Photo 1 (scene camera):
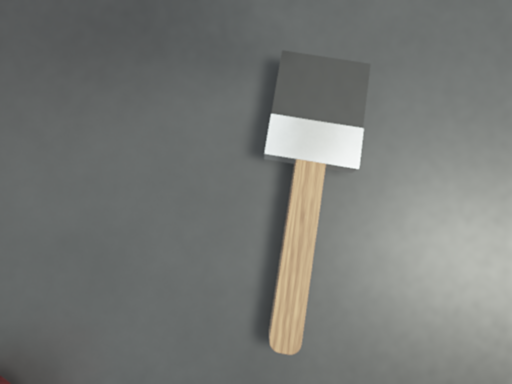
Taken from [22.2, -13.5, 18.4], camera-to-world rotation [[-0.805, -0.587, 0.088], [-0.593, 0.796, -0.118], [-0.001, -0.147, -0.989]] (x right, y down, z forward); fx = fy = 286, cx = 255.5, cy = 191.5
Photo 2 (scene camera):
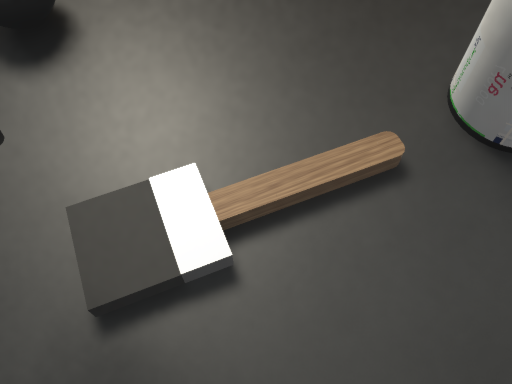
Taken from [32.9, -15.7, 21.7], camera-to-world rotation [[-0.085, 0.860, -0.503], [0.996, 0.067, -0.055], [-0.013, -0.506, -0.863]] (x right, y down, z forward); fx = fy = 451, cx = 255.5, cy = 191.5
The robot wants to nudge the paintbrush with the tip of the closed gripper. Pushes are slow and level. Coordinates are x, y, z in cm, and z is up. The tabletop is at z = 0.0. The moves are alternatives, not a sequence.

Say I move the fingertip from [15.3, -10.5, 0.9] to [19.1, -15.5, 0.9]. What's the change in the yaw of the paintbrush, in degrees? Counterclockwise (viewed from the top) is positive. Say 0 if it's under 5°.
0

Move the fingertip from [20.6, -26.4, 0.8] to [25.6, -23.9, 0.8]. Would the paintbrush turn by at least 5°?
Yes
